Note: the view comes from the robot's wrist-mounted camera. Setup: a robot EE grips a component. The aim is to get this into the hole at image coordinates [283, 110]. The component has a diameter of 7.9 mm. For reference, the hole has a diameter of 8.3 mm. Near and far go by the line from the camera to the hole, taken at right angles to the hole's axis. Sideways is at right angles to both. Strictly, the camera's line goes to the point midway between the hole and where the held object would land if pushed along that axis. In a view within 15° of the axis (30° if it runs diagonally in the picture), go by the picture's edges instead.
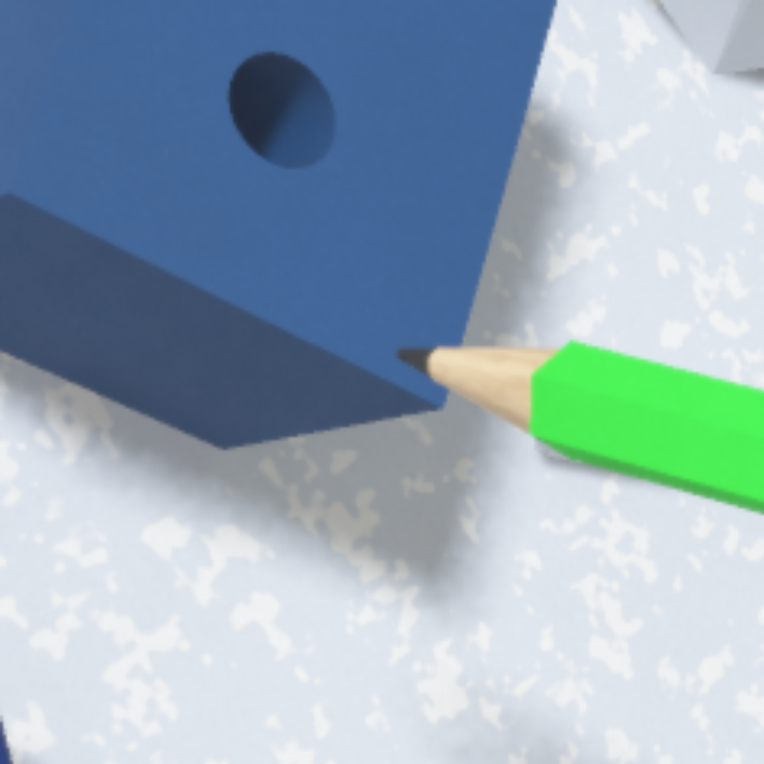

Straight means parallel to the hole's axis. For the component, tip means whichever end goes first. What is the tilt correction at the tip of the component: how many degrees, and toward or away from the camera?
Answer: 3° away from the camera
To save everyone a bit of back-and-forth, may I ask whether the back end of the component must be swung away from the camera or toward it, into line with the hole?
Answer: Toward
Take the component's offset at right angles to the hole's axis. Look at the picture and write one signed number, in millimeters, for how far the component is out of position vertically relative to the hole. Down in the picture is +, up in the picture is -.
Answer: +17.7 mm
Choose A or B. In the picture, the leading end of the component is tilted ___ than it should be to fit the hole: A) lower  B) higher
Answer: B
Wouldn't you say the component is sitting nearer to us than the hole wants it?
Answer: Yes
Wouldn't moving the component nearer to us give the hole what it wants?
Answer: No
